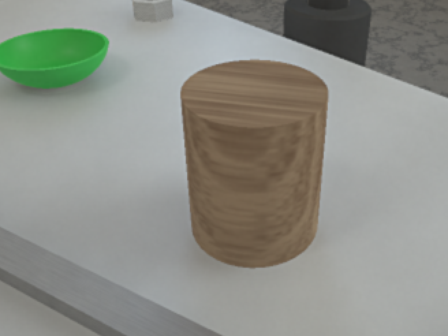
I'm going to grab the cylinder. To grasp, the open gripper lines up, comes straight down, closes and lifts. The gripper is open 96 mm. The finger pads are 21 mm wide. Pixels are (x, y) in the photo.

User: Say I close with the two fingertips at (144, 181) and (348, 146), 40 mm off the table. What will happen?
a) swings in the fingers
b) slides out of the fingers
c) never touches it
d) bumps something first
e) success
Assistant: e
